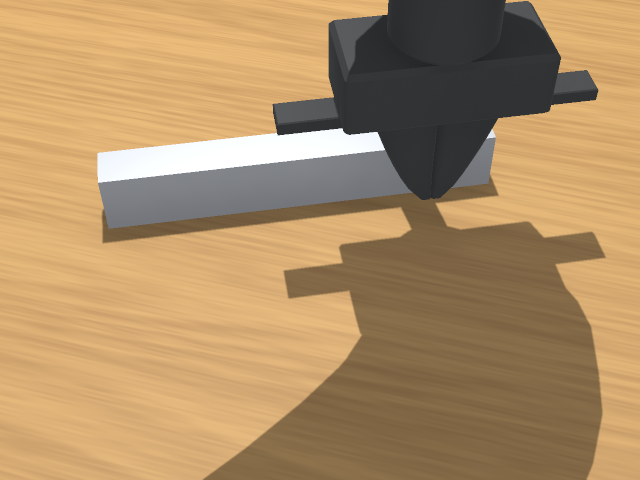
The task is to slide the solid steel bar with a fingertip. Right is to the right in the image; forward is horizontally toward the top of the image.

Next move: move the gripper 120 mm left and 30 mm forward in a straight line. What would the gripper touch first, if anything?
The solid steel bar
